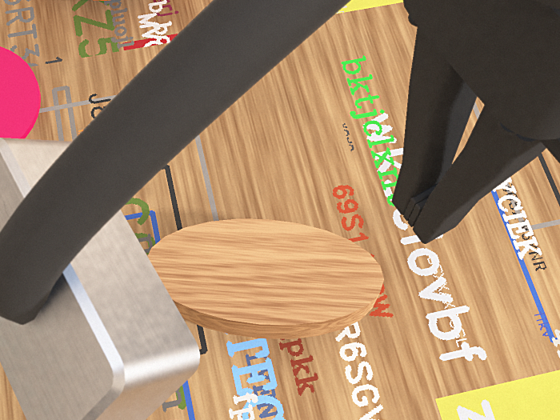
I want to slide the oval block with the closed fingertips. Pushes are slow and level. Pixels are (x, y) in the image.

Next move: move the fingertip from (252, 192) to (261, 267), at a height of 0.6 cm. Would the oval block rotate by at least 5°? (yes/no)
no
